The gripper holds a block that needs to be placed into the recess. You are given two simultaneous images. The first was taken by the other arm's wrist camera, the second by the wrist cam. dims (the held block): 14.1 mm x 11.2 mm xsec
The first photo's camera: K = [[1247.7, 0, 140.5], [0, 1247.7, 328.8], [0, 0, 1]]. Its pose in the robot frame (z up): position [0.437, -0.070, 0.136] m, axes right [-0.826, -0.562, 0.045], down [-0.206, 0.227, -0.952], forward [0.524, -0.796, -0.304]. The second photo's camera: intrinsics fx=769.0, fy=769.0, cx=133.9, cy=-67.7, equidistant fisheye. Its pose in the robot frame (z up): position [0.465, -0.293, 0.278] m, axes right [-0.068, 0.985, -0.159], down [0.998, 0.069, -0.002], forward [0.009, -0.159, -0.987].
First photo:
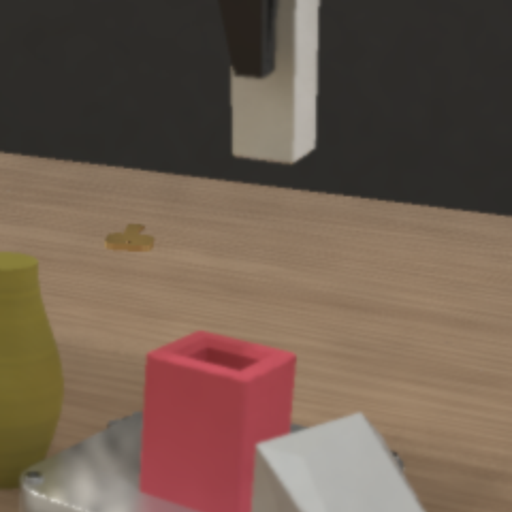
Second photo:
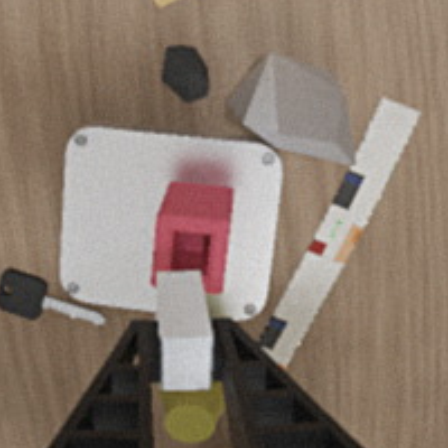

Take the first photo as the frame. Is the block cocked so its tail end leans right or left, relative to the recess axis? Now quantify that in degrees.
left, 4°

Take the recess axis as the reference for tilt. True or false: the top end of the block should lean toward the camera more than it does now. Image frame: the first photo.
False

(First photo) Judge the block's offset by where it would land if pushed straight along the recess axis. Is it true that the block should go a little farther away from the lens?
Yes

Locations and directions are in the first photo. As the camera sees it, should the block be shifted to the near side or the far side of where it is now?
the far side
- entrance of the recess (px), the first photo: (222, 353)
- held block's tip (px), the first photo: (273, 153)
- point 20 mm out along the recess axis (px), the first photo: (227, 268)
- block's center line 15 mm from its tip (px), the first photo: (274, 84)
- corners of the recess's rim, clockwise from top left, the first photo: (179, 352), (207, 340), (263, 354), (237, 367)
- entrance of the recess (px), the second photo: (189, 255)
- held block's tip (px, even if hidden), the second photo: (177, 294)
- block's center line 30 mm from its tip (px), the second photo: (184, 351)
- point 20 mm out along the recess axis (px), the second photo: (183, 281)
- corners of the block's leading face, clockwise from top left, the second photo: (159, 273), (197, 272), (195, 314), (158, 315)
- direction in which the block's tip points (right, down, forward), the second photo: [0.00, 0.00, 1.00]
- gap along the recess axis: 47.2 mm
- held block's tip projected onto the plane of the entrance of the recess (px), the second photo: (193, 229)
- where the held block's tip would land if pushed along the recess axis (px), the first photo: (257, 363)
